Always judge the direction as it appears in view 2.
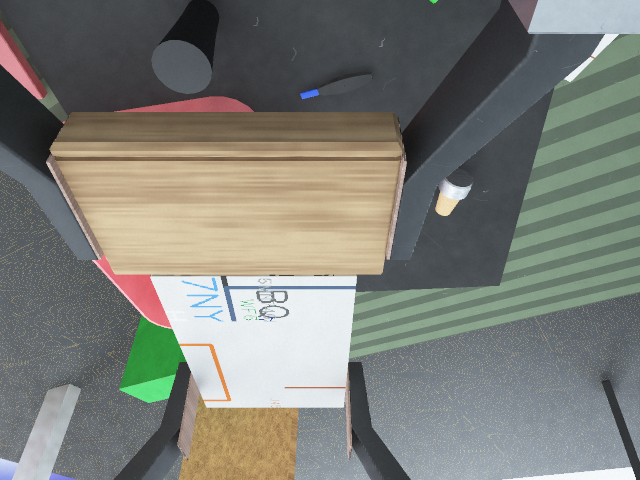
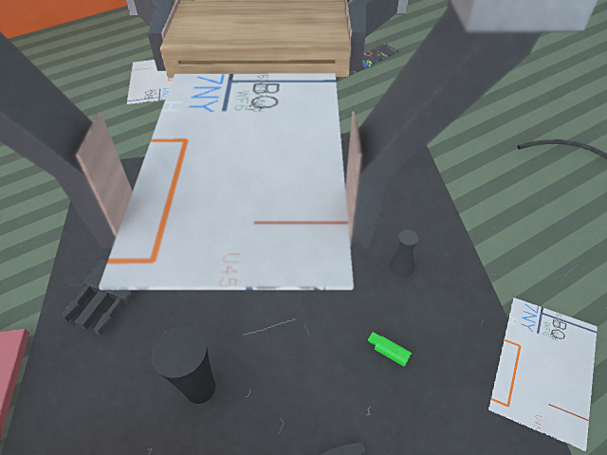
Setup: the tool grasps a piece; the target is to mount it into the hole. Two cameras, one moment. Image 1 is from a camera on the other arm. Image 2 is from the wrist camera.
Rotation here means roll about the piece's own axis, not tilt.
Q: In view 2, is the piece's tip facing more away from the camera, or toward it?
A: Away
